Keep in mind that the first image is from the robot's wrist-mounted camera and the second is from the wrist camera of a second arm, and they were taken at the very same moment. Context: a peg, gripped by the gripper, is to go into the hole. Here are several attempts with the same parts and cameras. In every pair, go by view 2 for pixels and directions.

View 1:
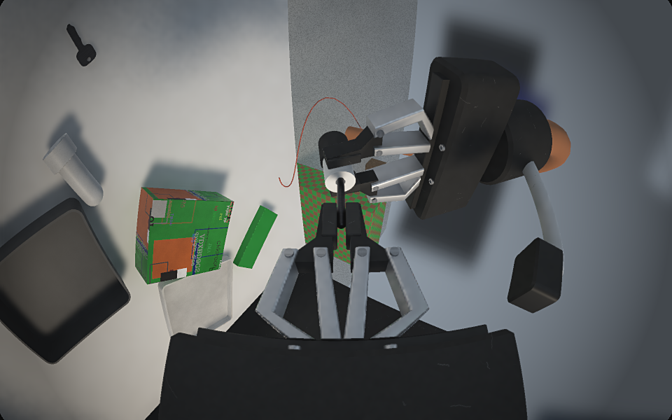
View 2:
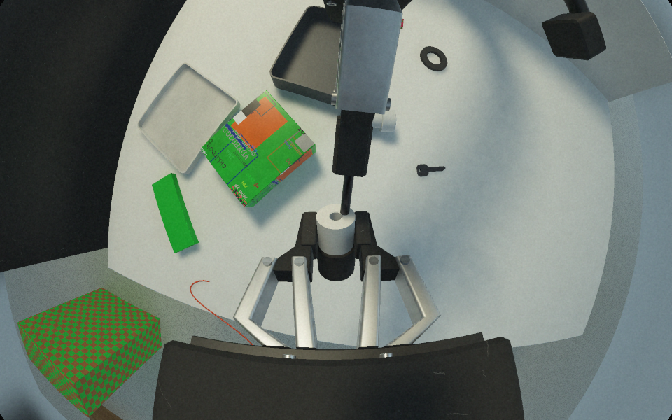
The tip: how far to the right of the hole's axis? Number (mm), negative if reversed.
4.5
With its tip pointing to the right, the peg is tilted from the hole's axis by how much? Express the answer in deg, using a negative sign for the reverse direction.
-5
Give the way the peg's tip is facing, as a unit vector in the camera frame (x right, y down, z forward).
[-0.08, 0.85, 0.53]

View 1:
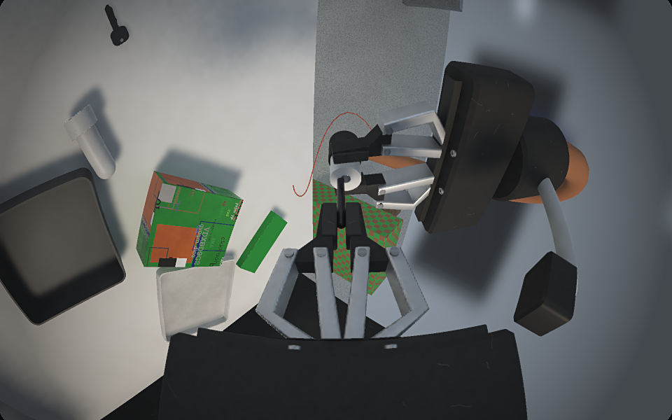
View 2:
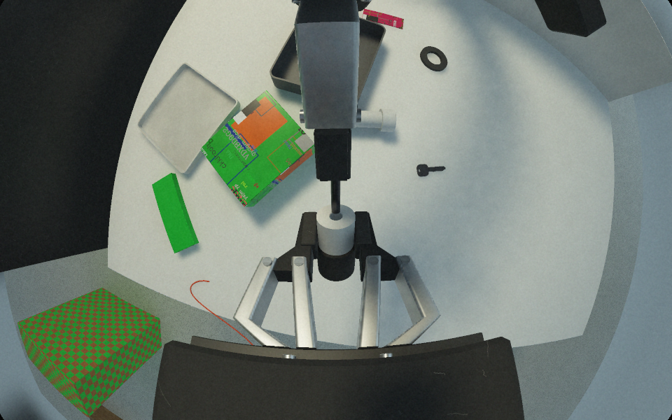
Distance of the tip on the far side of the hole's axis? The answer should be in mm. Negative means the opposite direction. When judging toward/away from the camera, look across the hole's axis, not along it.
3.1
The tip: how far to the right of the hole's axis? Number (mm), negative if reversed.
0.0
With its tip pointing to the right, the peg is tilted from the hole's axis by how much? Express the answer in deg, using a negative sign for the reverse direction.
0
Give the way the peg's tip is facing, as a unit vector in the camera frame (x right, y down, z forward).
[0.01, 0.78, 0.63]

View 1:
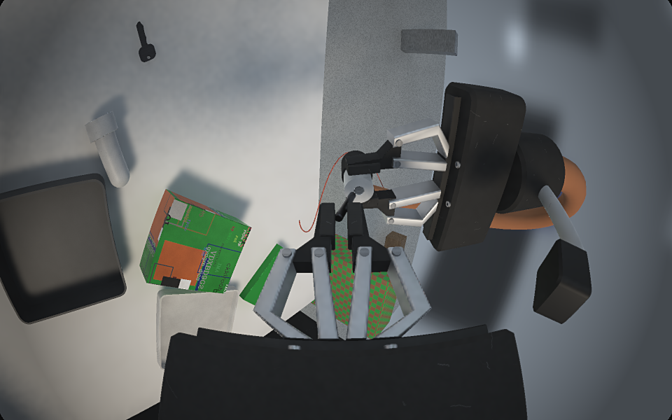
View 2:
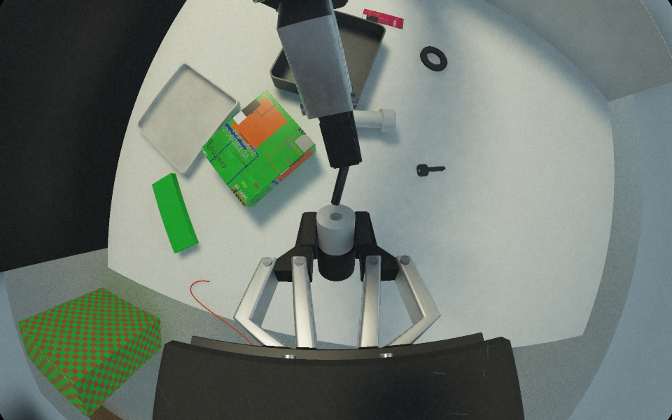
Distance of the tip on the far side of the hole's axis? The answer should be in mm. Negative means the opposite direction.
4.5
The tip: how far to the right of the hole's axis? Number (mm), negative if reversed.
-0.4
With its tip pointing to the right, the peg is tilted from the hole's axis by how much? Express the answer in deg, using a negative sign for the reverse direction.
-14
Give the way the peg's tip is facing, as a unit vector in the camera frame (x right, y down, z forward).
[-0.23, 0.89, 0.40]

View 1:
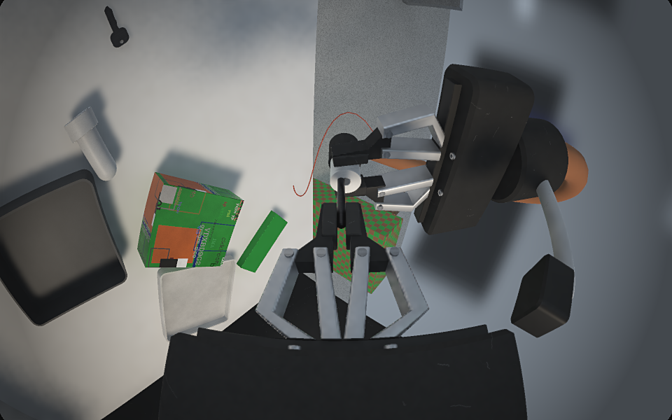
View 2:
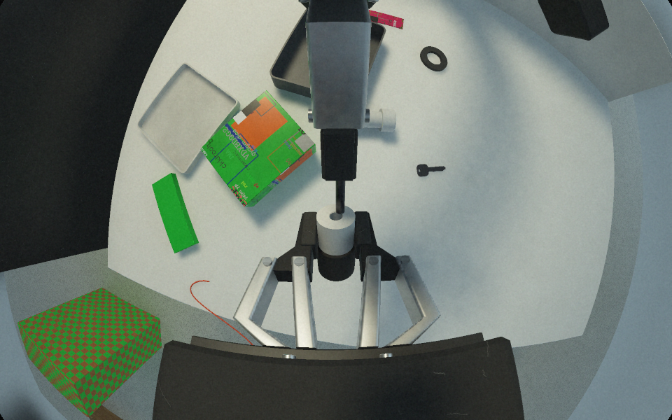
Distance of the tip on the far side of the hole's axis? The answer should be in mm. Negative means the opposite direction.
2.8
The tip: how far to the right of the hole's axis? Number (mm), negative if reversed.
2.3
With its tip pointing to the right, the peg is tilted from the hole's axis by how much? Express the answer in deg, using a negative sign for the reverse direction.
0
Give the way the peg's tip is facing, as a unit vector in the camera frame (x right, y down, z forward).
[0.00, 0.78, 0.62]
